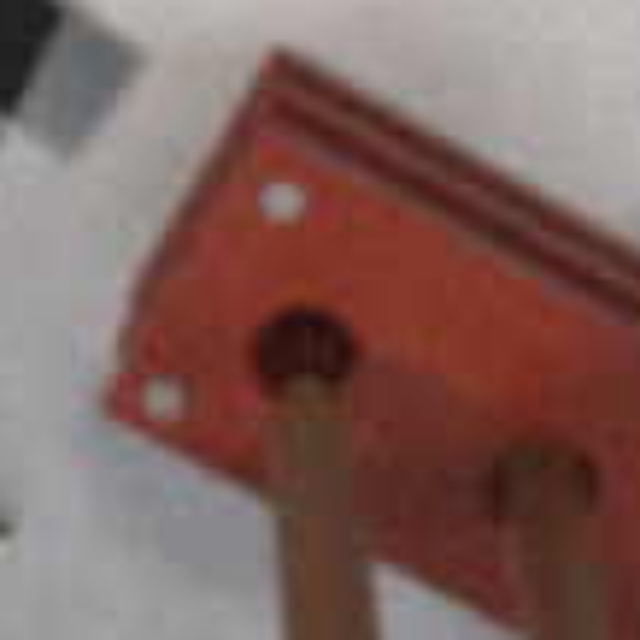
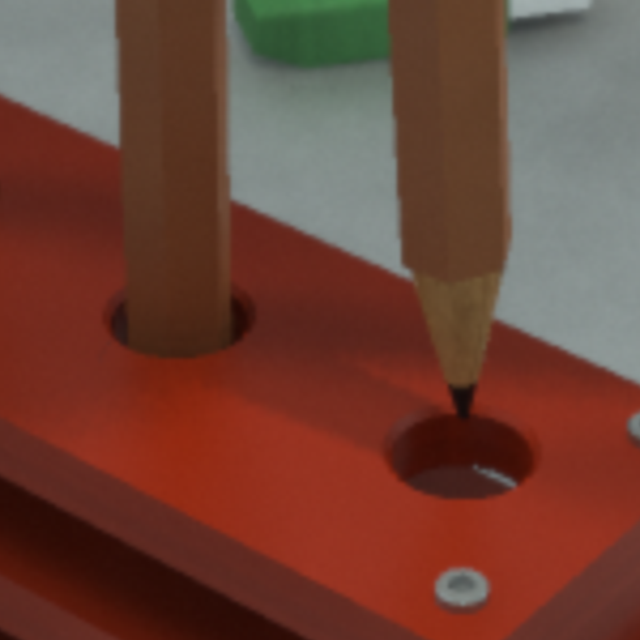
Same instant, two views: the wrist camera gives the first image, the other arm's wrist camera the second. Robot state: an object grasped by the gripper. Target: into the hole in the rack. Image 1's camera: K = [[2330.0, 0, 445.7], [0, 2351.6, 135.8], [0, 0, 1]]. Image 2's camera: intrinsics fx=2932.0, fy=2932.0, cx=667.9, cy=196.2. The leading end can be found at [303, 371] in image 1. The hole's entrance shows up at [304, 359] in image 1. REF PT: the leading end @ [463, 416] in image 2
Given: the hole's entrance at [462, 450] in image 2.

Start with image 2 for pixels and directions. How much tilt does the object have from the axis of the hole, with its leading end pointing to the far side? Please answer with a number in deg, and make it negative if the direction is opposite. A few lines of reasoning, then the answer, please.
If it were straight, the object would be seen about 53° from end-on
It's seen about 54° from end-on
Its back end leans 54 - 53 = 1° to the far side, so its leading end points to the near side
So: -1
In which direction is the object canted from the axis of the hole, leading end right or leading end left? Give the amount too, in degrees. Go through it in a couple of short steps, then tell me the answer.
Leading end at [463, 416]
30 mm back along its center line: [450, 100]
If it were straight, that would be at [475, 102]
The difference has a component of 24.5 px left
At about 13.06 px/mm, that's 24.5 / 13.06 = 1.9 mm
Its back end leans asin(1.9 / 30) = 4° that way, so its leading end points right
So: Right, 4°
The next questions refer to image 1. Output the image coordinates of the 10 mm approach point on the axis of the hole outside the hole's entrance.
[302, 395]
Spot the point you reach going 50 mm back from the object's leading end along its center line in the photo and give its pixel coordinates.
[325, 594]
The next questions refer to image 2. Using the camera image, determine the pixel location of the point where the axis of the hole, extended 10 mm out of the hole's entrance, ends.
[465, 351]
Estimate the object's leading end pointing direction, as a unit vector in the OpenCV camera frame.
[0.00, 0.85, 0.53]
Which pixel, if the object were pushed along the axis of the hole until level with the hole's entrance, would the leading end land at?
[462, 450]
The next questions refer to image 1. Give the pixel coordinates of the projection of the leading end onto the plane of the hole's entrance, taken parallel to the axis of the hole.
[304, 359]
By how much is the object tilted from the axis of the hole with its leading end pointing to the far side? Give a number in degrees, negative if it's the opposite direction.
0
